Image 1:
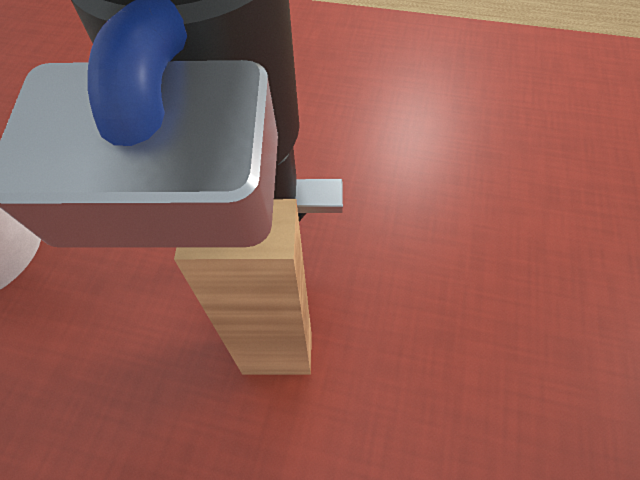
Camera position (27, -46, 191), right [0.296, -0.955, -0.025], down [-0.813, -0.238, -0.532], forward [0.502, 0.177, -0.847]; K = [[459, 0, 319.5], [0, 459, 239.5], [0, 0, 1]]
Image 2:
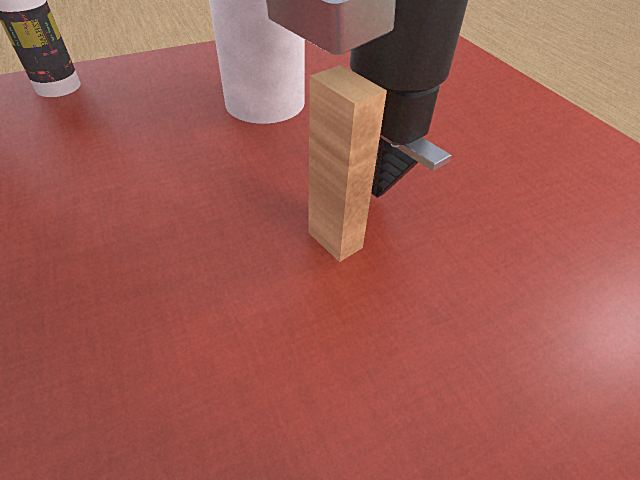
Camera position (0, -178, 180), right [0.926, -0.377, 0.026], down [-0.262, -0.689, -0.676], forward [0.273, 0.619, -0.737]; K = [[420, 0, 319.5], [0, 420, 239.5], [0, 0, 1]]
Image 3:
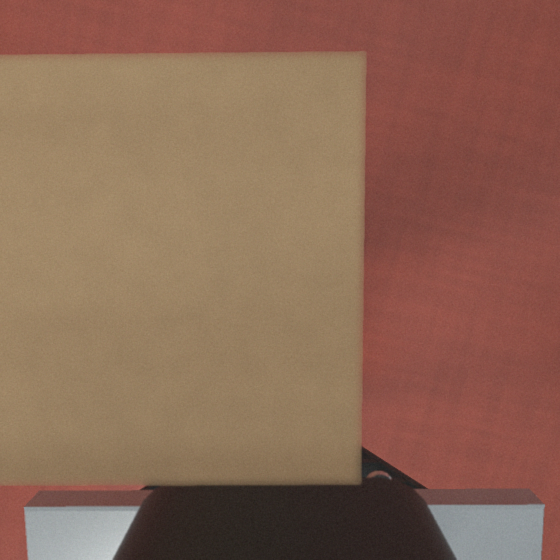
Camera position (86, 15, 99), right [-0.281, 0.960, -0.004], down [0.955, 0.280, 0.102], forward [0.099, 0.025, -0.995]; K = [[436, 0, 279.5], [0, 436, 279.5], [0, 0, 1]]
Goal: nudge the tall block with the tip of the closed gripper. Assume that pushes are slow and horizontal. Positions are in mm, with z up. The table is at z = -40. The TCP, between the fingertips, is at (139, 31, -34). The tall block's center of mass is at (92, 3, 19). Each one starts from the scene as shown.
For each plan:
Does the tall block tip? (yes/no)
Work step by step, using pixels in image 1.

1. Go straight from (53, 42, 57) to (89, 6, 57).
Center of mass: (262, 307)
Path: (85, 333) to (238, 265)
The push is 97 mm up, and the edge of the base is 20 mm past the center of mass.
Tipping takes table friction over about 0.2, and most tables have more.
Answer: yes

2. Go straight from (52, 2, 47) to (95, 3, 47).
Center of mass: (262, 307)
Path: (208, 384) to (256, 267)
The push is 87 mm up, and the edge of the base is 11 mm past the center of mass.
Tipping takes table friction over about 0.1, and most tables have more.
Answer: yes
